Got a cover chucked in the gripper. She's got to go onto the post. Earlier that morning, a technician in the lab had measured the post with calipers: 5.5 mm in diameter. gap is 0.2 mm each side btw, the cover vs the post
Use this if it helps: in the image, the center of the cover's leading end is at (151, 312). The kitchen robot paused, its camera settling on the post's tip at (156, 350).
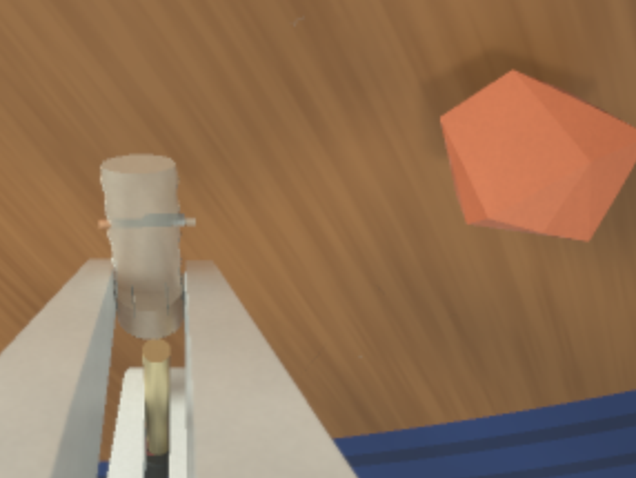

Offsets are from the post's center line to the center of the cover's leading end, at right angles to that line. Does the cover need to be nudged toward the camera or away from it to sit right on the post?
Away from it
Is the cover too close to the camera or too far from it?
Too close
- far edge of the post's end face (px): (155, 338)
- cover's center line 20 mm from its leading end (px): (144, 231)
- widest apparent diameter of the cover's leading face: 68 px
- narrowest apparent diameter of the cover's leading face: 54 px
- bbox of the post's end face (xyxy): [142, 338, 170, 362]
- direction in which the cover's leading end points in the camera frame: [0.04, 0.65, 0.76]
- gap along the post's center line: 19 mm
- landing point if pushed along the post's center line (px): (153, 366)
